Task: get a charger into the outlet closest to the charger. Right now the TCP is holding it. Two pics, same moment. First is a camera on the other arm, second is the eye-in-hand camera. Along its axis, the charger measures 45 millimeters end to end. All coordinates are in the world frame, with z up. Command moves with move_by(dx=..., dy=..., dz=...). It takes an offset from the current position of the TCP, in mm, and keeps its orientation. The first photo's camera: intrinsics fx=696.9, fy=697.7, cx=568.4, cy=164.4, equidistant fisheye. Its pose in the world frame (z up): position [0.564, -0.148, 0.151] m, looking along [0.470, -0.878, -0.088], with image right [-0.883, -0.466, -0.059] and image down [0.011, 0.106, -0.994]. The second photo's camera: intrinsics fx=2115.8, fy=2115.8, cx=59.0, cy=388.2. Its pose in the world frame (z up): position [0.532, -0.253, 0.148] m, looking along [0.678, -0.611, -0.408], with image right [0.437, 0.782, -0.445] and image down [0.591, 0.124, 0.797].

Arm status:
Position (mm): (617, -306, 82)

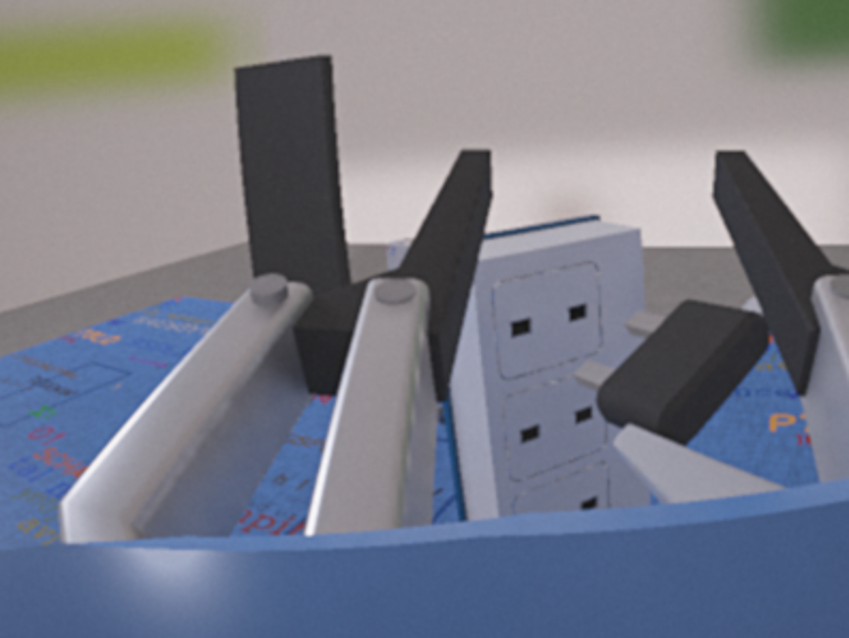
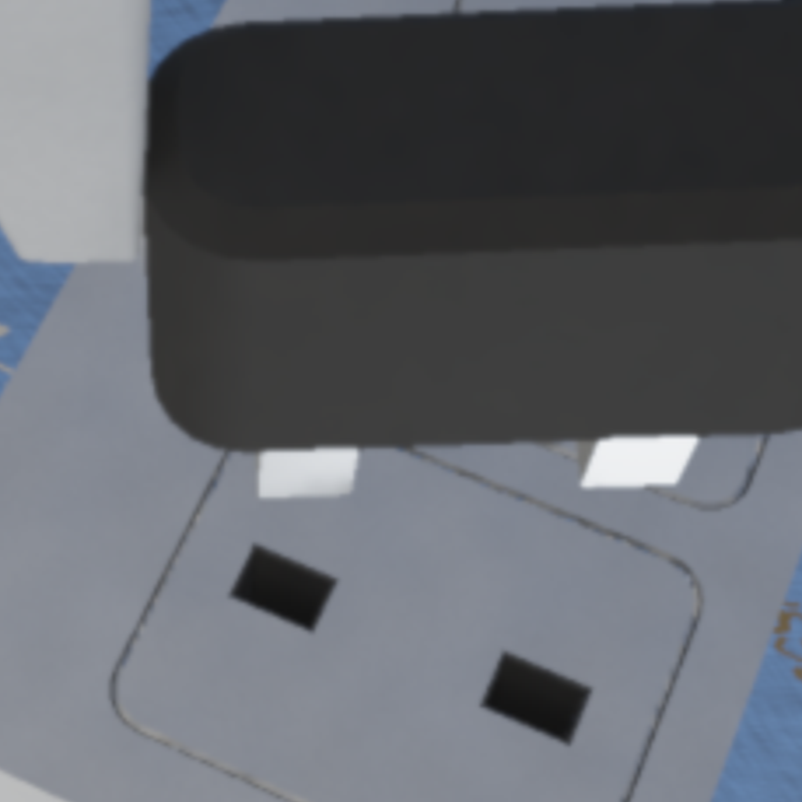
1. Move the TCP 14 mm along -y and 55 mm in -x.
move_by(dx=-55, dy=-14, dz=0)

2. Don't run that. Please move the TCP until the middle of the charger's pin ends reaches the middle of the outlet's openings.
move_by(dx=27, dy=-14, dz=1)
